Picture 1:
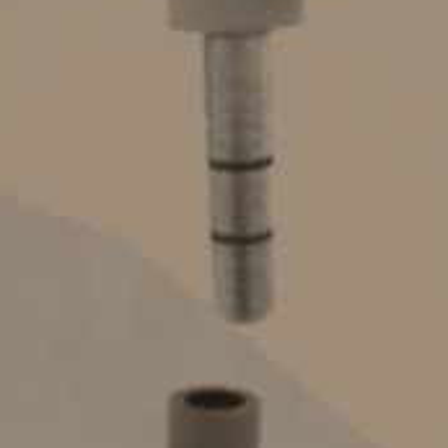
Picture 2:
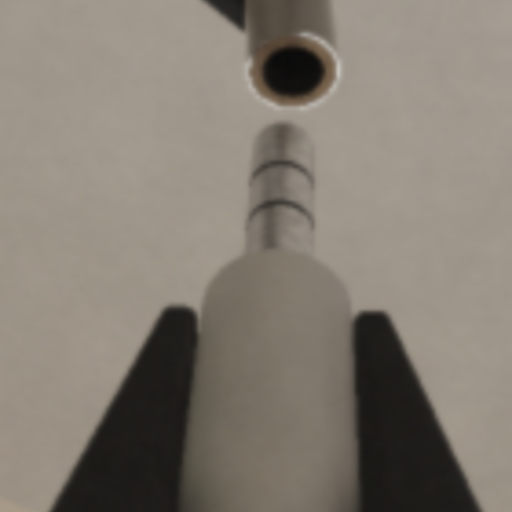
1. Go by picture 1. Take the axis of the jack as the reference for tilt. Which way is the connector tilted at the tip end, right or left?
Right
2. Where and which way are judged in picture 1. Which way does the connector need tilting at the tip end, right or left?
Left
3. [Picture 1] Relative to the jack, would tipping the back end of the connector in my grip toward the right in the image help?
Yes
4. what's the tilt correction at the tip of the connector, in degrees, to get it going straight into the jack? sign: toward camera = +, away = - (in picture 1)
+9°
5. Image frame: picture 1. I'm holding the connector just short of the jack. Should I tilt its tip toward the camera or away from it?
Toward the camera.
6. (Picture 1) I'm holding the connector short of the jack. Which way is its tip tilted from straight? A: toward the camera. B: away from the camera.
B
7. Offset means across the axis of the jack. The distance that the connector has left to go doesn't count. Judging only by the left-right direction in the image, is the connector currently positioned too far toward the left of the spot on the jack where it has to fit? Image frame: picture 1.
No
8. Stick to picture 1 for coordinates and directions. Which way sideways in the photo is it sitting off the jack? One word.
right
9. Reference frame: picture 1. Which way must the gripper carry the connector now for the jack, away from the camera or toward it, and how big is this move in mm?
Toward the camera, 1.7 mm.
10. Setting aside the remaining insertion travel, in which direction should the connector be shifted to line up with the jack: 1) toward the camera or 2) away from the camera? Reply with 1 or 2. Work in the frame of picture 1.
1
